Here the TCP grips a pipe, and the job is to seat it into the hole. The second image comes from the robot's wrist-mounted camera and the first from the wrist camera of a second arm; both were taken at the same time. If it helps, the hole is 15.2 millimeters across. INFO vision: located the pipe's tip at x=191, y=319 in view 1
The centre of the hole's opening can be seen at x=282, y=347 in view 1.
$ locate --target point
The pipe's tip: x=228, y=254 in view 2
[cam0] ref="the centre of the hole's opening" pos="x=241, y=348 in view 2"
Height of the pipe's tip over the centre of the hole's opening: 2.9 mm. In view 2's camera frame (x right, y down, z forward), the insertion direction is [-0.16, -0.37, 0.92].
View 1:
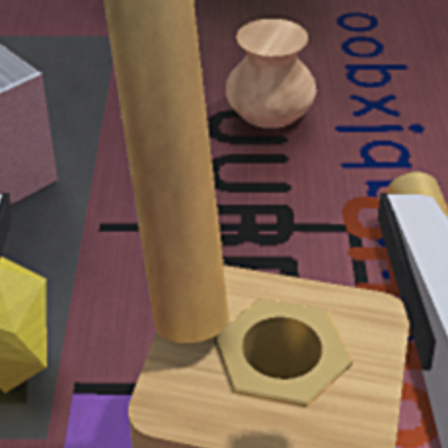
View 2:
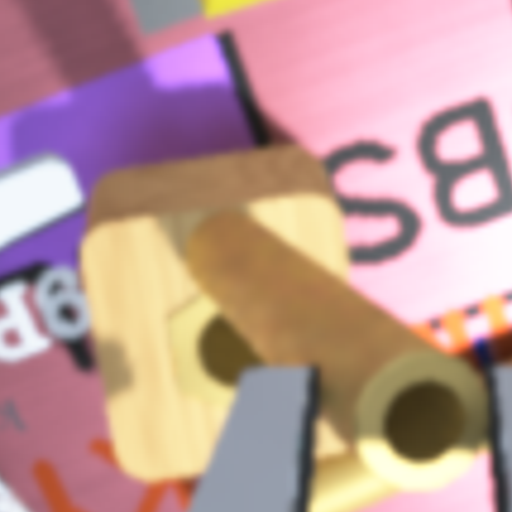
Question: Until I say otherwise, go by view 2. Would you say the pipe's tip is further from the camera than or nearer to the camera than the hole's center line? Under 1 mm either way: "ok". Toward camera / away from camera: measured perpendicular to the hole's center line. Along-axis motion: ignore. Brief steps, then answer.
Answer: View 2: tip at x=228, y=254, hole at x=241, y=348
View 1: tip at x=191, y=319, hole at x=282, y=347
Let g be the gap along the axis, d the offset away from view 2's camera, and s the offset to the right in view 2
s ≈ -0.2 mm
In view 2 it looks -15.0 mm out along the axis: 0.4 g + 0.92 d = -15.0
In view 1 it looks 3.9 mm out along the axis: 0.65 g - 0.12 d + 0.75 s = 3.9
Solving: g = 3.0 mm, d = -17.6 mm
=> nearer
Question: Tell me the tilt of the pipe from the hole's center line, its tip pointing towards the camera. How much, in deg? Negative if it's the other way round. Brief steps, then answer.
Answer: Tip at x=228, y=254
50 mm back along its center line: x=309, y=324
If it were straight, that would be at x=245, y=387
The difference has a component of 50.2 px nearer to the camera
At about 7.26 px/mm, that's 50.2 / 7.26 = 6.9 mm
Its tail end leans asin(6.9 / 50) = 8° that way, so its tip points further from the camera
=> -8
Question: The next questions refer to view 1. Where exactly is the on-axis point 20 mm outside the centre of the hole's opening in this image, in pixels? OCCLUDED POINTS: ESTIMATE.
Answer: x=285, y=271
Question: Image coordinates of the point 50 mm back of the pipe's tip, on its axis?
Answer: x=158, y=75
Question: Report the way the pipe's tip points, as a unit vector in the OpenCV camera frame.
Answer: [0.11, 0.89, 0.44]
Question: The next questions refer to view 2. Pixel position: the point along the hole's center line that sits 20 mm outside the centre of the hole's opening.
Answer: x=248, y=400
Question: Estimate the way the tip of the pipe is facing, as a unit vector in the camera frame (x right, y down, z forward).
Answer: [-0.32, -0.21, 0.92]
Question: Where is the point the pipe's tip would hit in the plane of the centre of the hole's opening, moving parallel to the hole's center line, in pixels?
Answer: x=227, y=248
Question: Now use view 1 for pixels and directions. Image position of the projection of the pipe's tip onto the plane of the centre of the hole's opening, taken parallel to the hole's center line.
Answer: x=191, y=329
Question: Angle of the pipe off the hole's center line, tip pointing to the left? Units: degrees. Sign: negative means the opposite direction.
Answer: -5
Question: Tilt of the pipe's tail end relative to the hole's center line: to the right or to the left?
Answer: left
